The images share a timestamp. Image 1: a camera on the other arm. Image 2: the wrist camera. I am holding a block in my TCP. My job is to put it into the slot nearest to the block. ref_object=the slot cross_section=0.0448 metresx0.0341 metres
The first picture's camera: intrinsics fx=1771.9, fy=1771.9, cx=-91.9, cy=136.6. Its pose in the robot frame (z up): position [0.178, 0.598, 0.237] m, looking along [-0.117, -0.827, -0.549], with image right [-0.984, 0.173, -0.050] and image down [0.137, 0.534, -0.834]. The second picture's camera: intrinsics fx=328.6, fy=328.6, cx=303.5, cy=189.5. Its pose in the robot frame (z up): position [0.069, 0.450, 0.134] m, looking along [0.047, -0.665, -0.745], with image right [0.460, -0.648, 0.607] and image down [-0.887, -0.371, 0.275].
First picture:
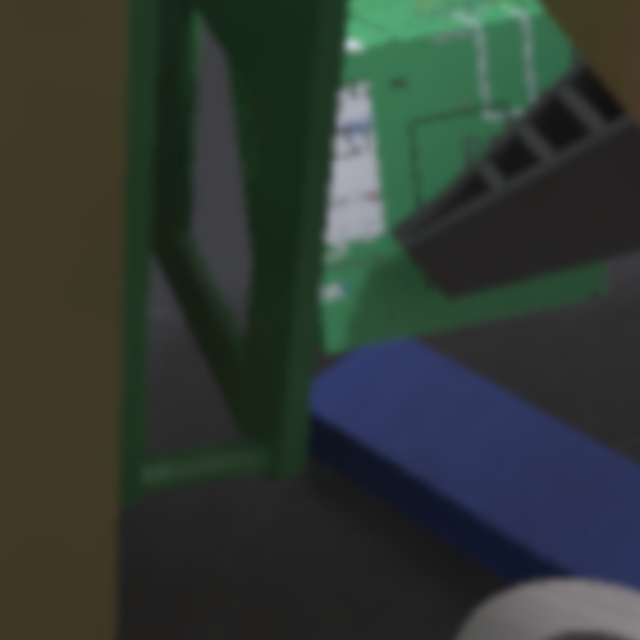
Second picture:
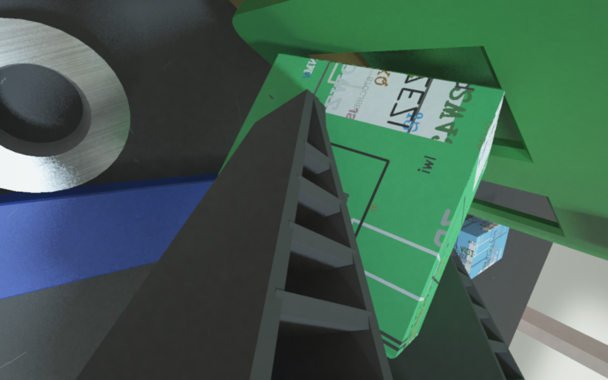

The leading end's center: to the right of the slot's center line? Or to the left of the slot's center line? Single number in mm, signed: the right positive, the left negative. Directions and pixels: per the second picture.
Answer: -1.7

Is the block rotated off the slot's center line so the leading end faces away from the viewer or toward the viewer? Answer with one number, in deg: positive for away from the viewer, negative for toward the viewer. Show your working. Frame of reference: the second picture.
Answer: Leading end at (388,110)
20 mm back along its center line: (352,192)
If it were straight, that would be at (347,190)
The difference has a component of 0.5 px toward the viewer
At about 0.49 px/mm, that's 0.5 / 0.49 = 1.0 mm
Its rear end leans asin(1.0 / 20) = 3° that way, so its leading end points away from the viewer
=> 3

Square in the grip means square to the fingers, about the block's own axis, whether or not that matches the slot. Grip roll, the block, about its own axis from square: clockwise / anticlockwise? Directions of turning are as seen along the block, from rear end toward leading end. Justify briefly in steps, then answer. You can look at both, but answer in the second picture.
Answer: Across its leading end, its midline runs from (311,93) to (491,133)
Square in the fingers, that would run from (324,108) to (487,114)
So it's rolled about 19° clockwise
=> Clockwise

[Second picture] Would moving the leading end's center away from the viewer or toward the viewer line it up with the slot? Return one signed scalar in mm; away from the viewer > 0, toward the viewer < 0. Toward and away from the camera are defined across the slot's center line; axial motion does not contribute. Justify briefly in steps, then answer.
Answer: The second picture: leading end at (388,110), slot at (400,105)
The first picture: leading end at (269,181), slot at (237,175)
Let g be the gap along the axis, d the offset away from the second picture's camera, and s the offset to the right in the second picture
s ≈ -1.7 mm
In the second picture it looks 1.9 mm out along the axis: 0.92 g + 0.38 d = 1.9
In the first picture it looks 4.4 mm out along the axis: 0.96 g - 0.29 d - 0.02 s = 4.4
Solving: g = 3.5 mm, d = -3.5 mm
=> 3.5

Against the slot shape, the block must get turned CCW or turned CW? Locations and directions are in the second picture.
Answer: CCW

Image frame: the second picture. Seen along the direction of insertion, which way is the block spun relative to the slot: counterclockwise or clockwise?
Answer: It's spun clockwise.

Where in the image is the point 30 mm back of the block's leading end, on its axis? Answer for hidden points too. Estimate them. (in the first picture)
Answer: (465,142)

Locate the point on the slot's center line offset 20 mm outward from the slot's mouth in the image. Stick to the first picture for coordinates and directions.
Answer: (366,157)

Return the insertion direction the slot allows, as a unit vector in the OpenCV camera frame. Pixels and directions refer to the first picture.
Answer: [-0.98, 0.14, -0.12]

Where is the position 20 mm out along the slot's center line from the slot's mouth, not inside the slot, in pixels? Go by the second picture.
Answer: (361,182)

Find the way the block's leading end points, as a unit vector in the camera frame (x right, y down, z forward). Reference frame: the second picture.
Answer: [0.42, -0.90, 0.10]

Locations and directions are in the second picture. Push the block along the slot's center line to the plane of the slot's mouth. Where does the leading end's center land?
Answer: (395,96)

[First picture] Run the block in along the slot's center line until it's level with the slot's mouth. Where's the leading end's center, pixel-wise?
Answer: (246,184)

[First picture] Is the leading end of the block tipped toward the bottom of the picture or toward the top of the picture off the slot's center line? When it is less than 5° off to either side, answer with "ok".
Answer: ok
